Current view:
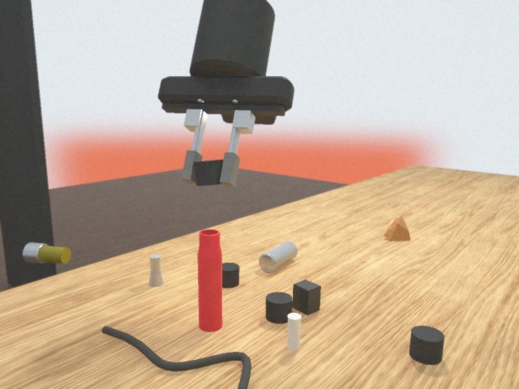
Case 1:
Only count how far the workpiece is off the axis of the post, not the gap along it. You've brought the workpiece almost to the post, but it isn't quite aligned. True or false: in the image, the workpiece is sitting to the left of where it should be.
False
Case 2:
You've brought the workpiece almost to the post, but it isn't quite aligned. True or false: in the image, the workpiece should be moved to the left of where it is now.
True
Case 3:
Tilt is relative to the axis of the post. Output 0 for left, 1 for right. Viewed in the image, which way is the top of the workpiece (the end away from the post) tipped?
0
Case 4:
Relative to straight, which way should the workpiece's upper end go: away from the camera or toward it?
Its upper end should go toward the camera.
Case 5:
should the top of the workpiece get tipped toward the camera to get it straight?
yes
